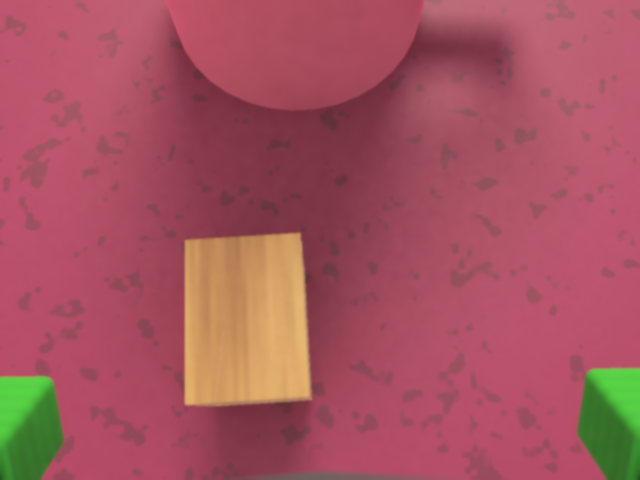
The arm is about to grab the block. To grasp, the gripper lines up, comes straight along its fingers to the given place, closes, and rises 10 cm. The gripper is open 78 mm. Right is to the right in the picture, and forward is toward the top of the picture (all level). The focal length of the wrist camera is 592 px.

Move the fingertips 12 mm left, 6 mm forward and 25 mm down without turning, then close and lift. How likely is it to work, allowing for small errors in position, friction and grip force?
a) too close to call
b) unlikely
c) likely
a

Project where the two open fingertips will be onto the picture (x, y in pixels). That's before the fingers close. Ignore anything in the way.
[58, 379] and [459, 373]

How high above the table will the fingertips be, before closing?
32 mm

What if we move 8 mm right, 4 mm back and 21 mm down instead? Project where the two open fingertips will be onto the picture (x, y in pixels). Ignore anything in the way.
[152, 431] and [580, 425]

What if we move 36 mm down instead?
[134, 410] and [506, 405]

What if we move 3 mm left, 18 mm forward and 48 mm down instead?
[142, 332] and [472, 328]
